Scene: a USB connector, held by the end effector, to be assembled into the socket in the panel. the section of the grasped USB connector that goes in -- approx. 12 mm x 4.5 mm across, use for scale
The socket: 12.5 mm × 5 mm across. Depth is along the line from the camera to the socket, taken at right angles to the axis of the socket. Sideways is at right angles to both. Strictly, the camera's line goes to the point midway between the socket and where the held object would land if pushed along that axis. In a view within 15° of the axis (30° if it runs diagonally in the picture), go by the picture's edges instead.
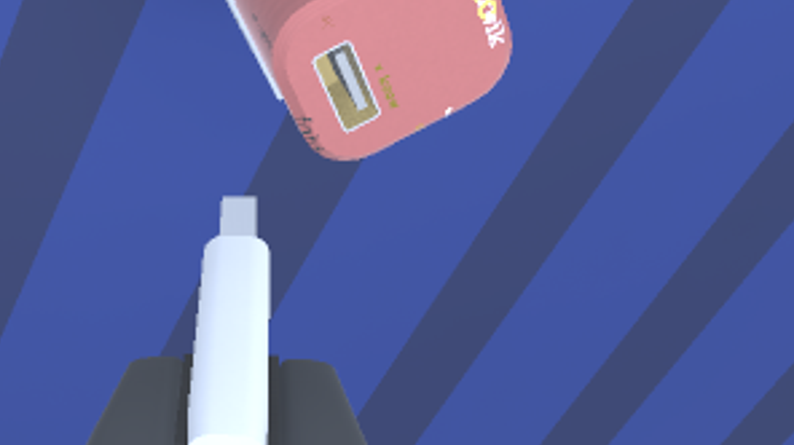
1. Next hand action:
Swing the USB connector's tail end 11 deg to the right and 12 deg further from the camera, pivoting on its leading end. Roll it 25 deg anticlockwise, as seen from its tail end. Shift the USB connector 21.7 mm to the right and 6.9 mm nearer to the camera. Then slide it straight in.
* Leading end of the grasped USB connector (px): (239, 236)
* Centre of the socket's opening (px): (347, 87)
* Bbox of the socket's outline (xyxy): [313, 41, 379, 131]
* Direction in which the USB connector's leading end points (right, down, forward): [0.04, -0.56, 0.83]
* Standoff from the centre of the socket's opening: 8.9 mm
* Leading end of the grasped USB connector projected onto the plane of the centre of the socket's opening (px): (224, 199)
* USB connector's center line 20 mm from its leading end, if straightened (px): (277, 329)
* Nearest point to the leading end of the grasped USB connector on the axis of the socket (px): (367, 120)
